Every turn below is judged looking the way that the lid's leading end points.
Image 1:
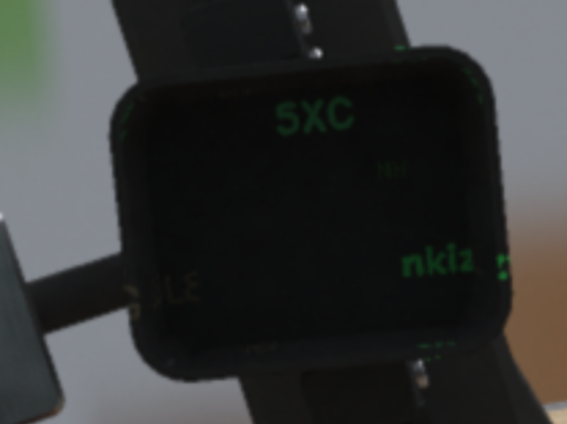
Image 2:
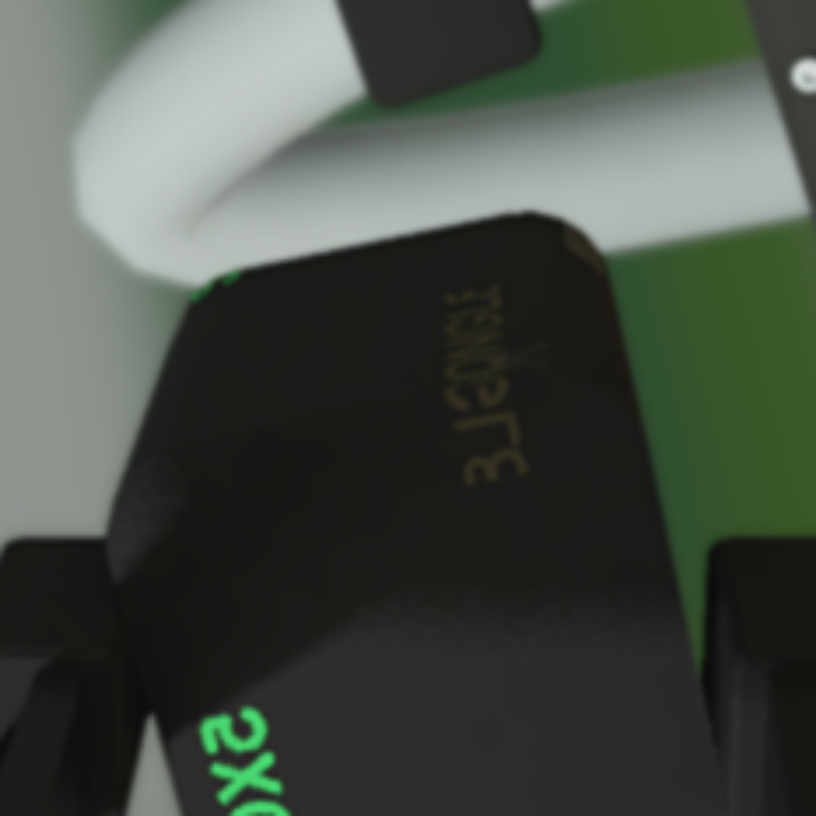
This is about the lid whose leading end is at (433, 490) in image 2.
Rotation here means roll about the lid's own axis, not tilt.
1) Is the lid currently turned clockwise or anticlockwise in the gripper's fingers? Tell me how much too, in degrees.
anticlockwise, 13 degrees
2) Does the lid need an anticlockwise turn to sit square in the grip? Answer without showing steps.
no
